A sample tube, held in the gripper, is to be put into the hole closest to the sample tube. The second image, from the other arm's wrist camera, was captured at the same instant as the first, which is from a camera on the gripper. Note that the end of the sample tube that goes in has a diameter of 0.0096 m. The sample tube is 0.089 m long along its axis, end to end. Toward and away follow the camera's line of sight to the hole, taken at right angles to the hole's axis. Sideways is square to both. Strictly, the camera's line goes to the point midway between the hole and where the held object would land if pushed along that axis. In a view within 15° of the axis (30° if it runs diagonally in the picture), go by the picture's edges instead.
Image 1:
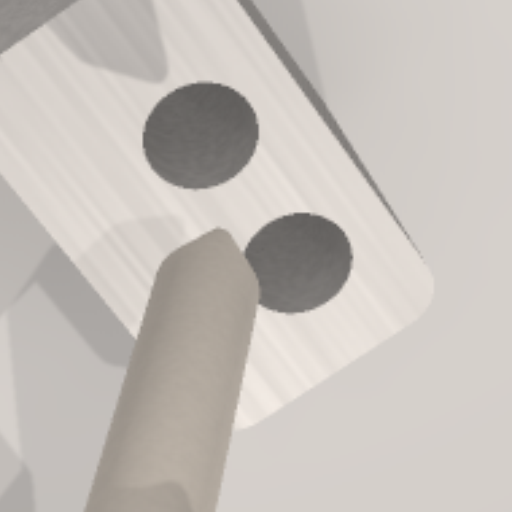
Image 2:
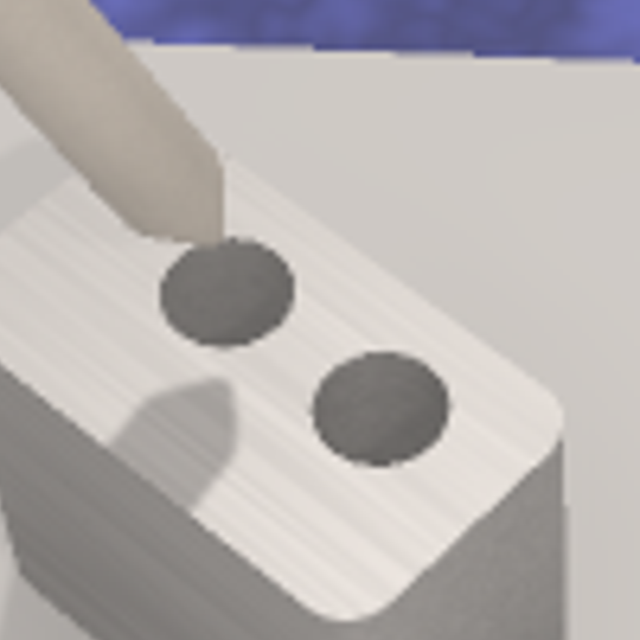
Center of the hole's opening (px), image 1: [200, 136]
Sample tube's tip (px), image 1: [219, 238]
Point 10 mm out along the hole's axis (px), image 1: [220, 179]
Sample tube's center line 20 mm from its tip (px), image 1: [188, 360]
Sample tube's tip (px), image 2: [211, 234]
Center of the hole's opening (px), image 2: [227, 292]
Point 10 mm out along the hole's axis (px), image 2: [216, 224]
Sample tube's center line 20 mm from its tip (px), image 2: [110, 118]
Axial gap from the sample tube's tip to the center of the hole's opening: 14.2 mm
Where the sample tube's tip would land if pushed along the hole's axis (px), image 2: [227, 331]
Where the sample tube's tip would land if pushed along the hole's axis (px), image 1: [192, 173]
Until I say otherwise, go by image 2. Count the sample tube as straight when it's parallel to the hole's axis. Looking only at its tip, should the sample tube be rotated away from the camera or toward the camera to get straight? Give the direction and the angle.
Toward the camera, 5°
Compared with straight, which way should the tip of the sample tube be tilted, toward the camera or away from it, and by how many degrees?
Toward the camera, 5°
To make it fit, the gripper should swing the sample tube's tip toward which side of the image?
Left
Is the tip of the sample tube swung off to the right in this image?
Yes.
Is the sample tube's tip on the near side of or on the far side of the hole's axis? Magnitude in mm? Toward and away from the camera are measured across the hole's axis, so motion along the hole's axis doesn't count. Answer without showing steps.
4.2 mm to the near side
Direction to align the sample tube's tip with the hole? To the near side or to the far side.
Far side
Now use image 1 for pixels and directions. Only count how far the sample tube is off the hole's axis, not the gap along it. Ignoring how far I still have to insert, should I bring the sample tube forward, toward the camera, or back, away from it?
I should bring it forward.
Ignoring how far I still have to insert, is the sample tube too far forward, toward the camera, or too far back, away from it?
It's too far back.
